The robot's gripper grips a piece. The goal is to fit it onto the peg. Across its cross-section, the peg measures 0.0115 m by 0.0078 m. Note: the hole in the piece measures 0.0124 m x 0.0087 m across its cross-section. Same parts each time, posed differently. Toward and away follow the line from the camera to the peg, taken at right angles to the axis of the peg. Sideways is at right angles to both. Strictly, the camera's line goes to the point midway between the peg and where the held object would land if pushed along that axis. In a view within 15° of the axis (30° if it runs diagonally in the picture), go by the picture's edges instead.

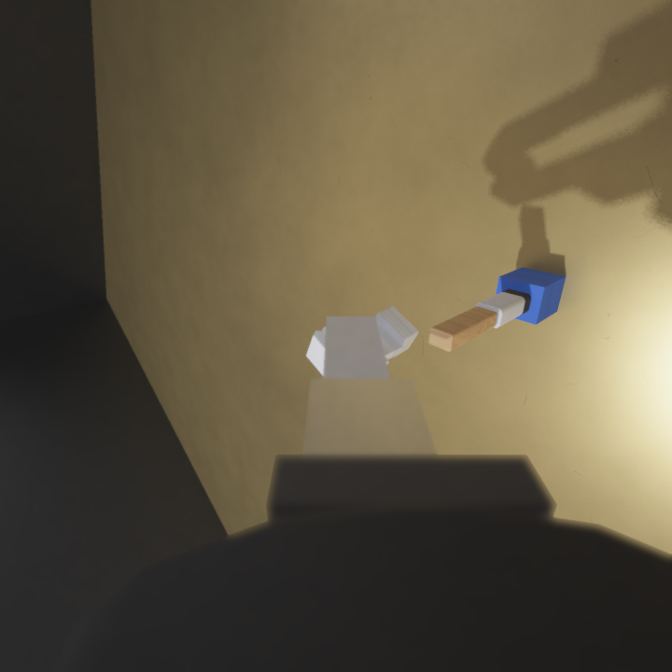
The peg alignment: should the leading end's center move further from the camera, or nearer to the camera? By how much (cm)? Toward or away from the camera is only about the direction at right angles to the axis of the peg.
Nearer, 0.34 cm

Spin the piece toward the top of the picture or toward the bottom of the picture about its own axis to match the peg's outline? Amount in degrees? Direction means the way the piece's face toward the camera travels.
Up, 28°

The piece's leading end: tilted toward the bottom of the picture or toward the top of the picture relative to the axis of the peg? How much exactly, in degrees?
Up, 4°

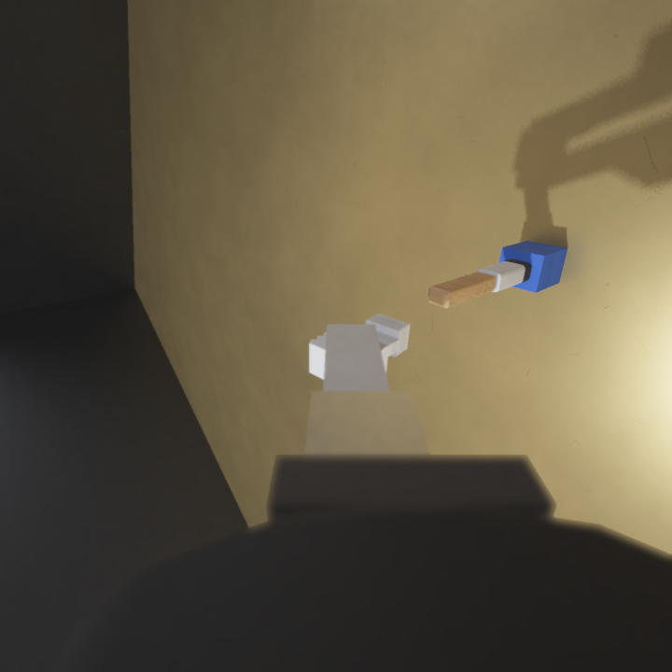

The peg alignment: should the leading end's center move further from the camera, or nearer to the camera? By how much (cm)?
Nearer, 0.38 cm

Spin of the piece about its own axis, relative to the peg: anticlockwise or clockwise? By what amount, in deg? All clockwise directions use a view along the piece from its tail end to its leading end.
Clockwise, 3°

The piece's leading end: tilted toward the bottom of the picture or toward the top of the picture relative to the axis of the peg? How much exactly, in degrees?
Up, 7°

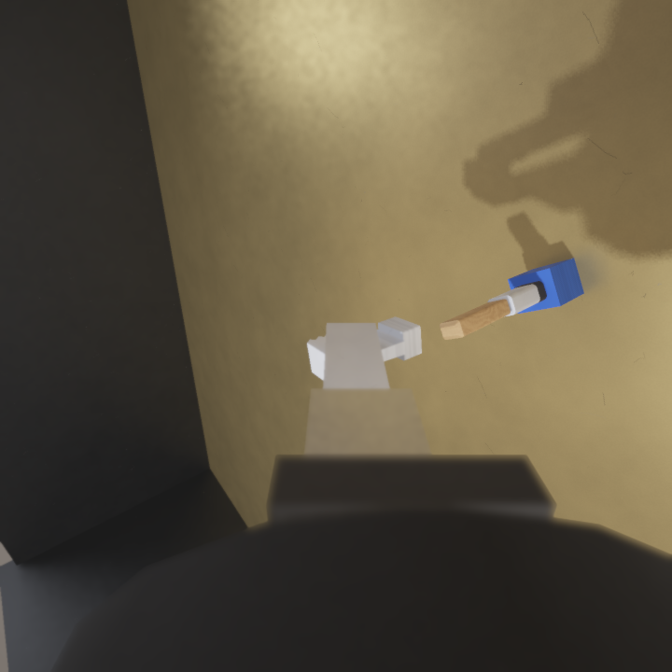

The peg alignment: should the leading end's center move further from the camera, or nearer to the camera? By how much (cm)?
Further, 0.30 cm

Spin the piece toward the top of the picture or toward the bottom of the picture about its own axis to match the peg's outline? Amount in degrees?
Up, 21°

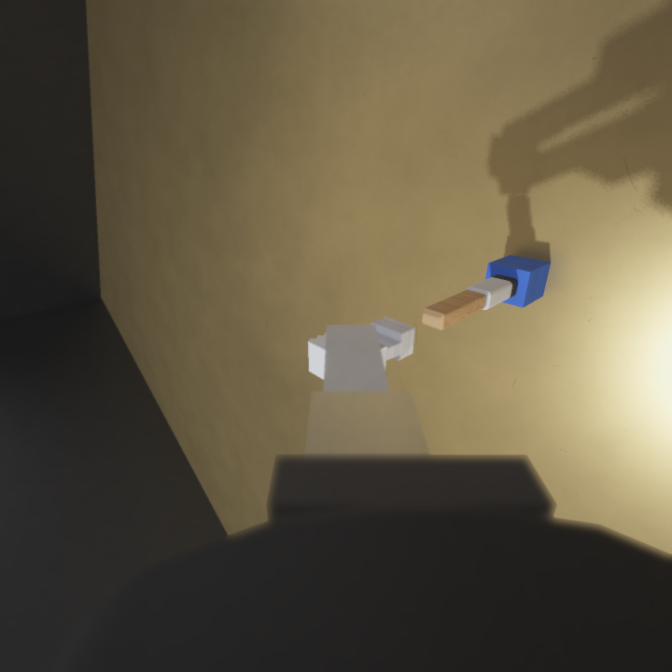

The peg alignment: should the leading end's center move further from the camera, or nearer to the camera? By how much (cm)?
0.00 cm

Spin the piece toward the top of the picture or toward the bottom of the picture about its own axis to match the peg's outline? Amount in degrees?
0°

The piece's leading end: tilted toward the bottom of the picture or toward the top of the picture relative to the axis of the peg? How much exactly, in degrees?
0°

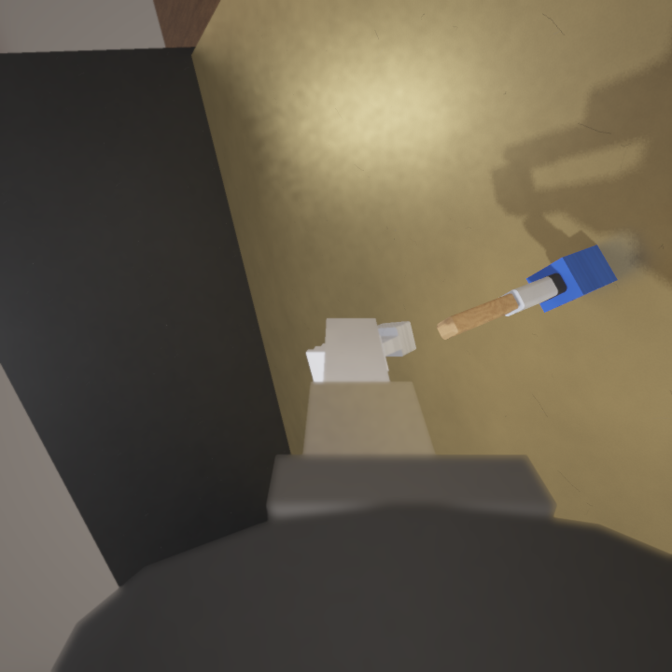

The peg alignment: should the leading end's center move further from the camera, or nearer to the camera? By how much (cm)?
Nearer, 0.02 cm

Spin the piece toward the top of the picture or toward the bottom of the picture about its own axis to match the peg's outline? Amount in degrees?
Up, 21°

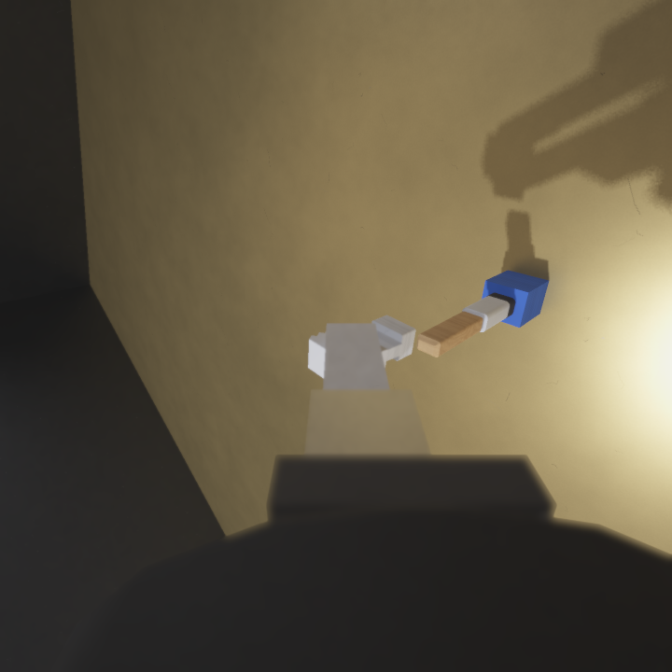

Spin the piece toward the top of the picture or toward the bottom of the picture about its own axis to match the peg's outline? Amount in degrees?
Up, 3°

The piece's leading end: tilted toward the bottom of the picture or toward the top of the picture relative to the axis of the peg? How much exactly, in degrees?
Down, 1°
